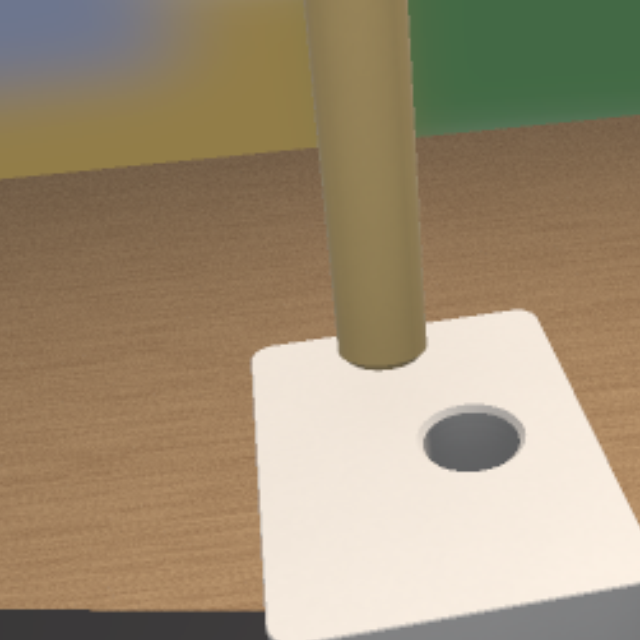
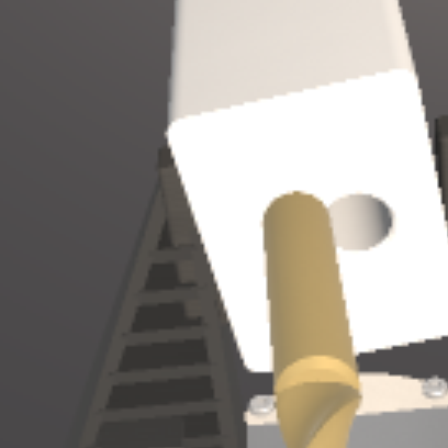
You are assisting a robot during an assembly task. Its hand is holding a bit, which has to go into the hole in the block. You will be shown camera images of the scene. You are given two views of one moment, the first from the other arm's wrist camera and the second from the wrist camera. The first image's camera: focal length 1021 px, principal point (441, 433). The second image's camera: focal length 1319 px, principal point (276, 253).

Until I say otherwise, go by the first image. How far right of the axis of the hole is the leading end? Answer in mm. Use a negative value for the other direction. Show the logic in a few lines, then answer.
Leading end at (383, 356), hole at (471, 436)
Gap along the axis ≈ 5.9 mm
Pushed straight in, it lands at (389, 404)
Its miss has a component of 78.7 px left
Scale that way ≈ 10.22 px/mm
Offset = 78.7 / 10.22 = 7.7 mm
Final answer: -7.7

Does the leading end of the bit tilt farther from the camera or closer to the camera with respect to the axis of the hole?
closer

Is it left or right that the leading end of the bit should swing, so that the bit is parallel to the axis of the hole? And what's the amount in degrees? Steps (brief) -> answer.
Leading end at (383, 356)
30 mm back along its center line: (357, 24)
If it were straight, that would be at (345, 38)
The difference has a component of 10.9 px right
At about 12.36 px/mm, that's 10.9 / 12.36 = 0.9 mm
Its back end leans asin(0.9 / 30) = 2° that way, so its leading end points left
Final answer: right, 2°

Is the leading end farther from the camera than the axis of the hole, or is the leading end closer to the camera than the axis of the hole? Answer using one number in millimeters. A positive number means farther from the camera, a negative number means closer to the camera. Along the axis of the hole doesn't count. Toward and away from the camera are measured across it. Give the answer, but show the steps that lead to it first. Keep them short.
The first image: leading end at (383, 356), hole at (471, 436)
The second image: leading end at (296, 220), hole at (357, 226)
Let g be the gap along the axis, d the offset away from the first image's camera, and s the offset to the right in the first image
s ≈ -7.7 mm
In the first image it looks 8.3 mm out along the axis: 0.79 g + 0.62 d + 0.03 s = 8.3
In the second image it looks -1.9 mm out along the axis: 0.59 g - 0.81 d + 0.02 s = -1.9
Solving: g = 5.8 mm, d = 6.4 mm
Final answer: 6.4
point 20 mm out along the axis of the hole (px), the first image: (459, 248)
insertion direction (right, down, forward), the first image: [0.06, 0.79, 0.61]
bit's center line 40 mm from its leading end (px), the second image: (317, 391)
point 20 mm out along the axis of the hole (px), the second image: (371, 323)
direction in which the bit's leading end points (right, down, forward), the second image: [-0.04, -0.45, 0.89]
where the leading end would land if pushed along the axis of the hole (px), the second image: (294, 193)
